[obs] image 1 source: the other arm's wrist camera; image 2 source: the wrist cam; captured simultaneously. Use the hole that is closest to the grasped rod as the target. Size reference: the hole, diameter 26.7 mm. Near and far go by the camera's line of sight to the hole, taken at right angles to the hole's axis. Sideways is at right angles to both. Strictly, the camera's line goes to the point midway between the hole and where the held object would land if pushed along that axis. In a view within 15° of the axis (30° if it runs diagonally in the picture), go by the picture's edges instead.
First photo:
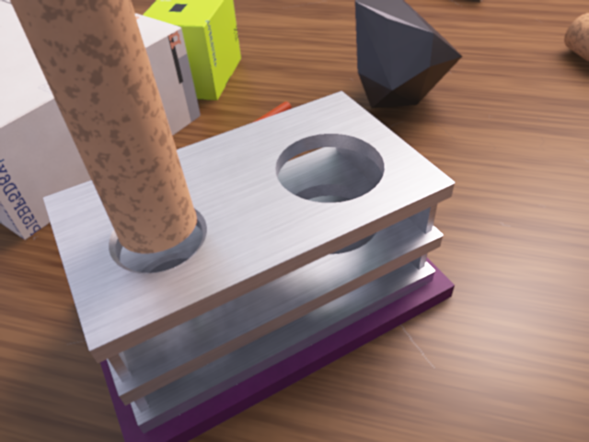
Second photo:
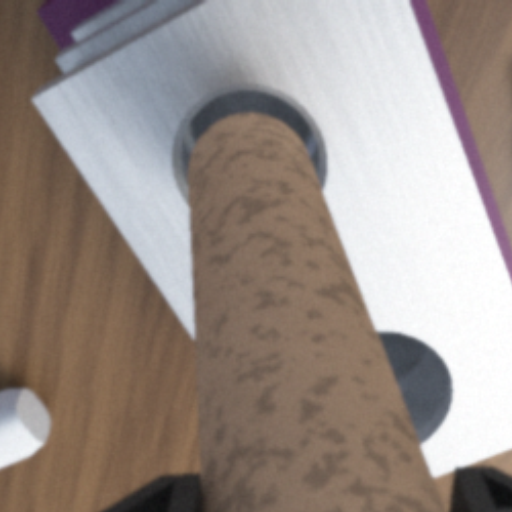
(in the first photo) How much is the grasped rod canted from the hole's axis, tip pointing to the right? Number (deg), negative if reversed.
1
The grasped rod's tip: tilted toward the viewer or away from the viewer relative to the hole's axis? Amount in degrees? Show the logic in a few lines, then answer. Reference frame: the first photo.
If it were straight, the grasped rod would be seen about 47° from end-on
It's seen about 52° from end-on
Its tail end leans 52 - 47 = 5° away from the viewer, so its tip points toward the viewer
=> 5° toward
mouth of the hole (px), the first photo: (158, 235)
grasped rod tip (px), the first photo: (157, 225)
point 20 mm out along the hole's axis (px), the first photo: (140, 185)
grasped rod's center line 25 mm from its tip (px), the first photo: (131, 155)
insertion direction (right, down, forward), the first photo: [0.05, 0.70, 0.71]
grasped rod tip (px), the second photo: (250, 178)
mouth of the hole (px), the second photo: (250, 166)
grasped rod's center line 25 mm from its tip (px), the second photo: (261, 230)
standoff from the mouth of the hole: 4.1 mm
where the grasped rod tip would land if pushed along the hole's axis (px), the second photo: (250, 170)
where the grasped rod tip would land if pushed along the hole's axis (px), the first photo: (161, 235)
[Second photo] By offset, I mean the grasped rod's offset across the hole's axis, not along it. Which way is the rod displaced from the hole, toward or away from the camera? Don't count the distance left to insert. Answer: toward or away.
away
